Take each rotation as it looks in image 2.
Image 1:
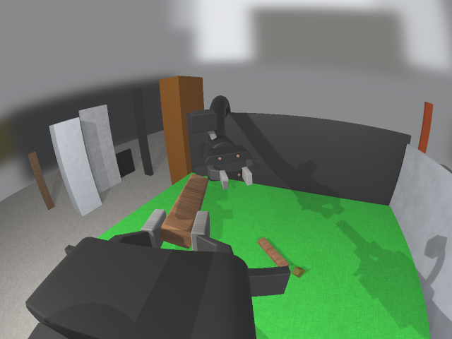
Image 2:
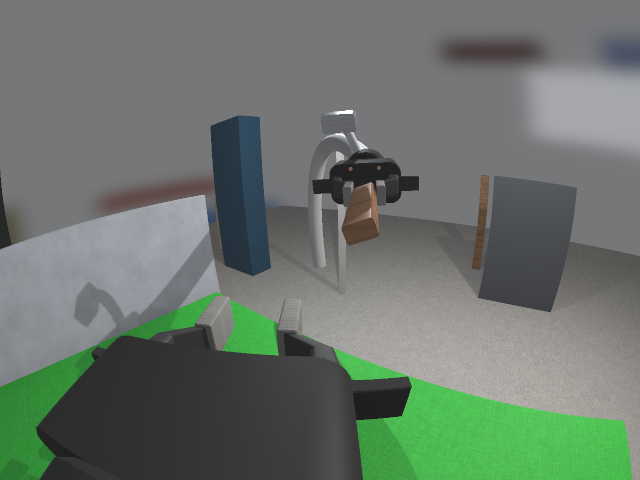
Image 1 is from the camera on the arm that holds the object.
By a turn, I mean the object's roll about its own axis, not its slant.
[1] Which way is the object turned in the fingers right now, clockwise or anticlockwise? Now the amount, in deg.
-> 17 degrees anticlockwise
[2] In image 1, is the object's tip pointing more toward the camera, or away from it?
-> Away
